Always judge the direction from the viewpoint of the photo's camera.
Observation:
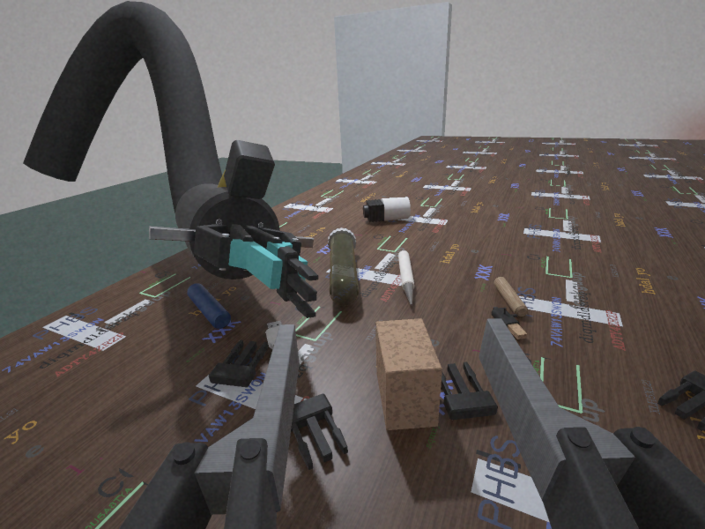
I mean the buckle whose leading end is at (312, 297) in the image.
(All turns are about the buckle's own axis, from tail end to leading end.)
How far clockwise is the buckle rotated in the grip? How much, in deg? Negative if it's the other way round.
-6
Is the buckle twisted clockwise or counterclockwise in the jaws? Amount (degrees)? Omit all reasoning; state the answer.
6 degrees counterclockwise
